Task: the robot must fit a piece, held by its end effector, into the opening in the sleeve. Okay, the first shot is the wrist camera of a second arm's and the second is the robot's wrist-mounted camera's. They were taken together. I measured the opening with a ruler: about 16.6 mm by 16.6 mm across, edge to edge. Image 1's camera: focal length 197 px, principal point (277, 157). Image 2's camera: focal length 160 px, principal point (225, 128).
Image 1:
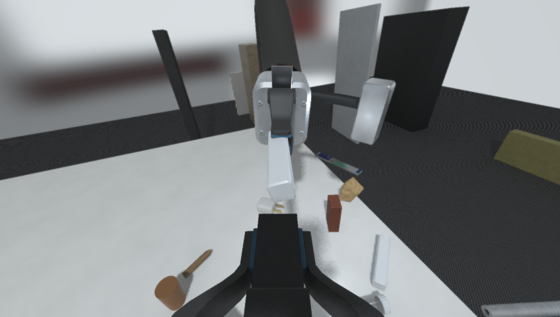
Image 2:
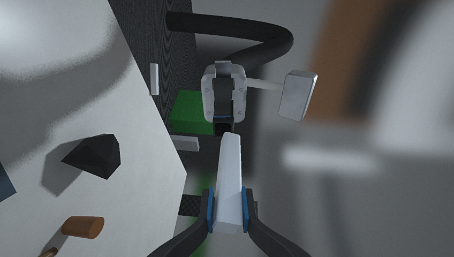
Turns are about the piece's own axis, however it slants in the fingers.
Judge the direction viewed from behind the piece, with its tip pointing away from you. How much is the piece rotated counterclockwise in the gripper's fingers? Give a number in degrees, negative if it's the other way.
-17

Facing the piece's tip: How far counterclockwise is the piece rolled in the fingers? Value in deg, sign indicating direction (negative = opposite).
17

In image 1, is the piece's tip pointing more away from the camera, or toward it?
toward

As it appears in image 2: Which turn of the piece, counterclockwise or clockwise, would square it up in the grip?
counterclockwise

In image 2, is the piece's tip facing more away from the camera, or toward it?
away

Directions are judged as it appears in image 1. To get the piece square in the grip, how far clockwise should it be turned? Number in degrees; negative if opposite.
17
